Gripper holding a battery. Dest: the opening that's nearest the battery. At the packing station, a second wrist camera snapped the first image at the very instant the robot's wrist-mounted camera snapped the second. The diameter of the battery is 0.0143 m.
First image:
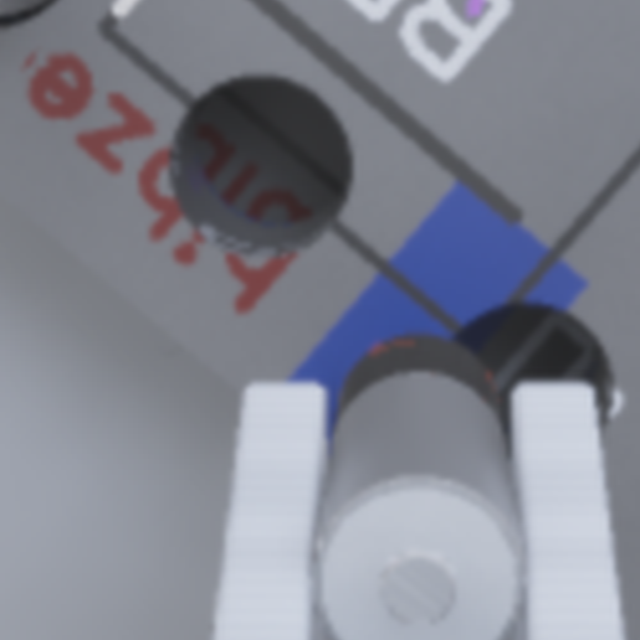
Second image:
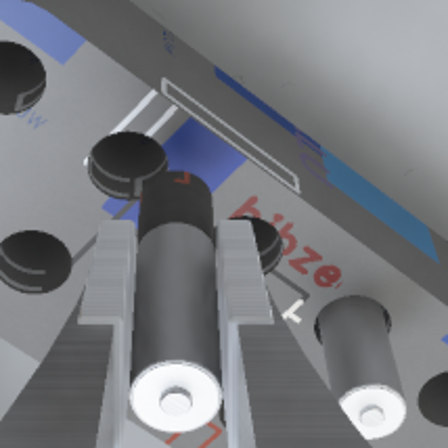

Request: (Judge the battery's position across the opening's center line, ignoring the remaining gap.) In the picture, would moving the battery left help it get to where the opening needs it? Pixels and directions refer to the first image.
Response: No
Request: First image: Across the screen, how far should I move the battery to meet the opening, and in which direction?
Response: 9.8 mm to the right
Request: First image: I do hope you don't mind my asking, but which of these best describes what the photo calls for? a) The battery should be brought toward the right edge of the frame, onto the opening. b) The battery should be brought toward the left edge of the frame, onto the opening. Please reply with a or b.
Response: a
